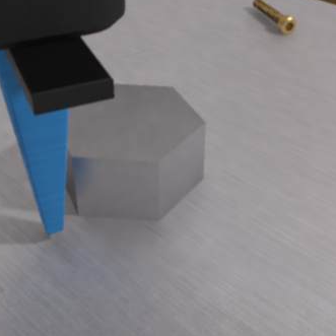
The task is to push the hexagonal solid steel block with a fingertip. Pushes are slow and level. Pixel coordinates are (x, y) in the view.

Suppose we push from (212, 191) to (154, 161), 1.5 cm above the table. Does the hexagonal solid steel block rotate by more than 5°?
No
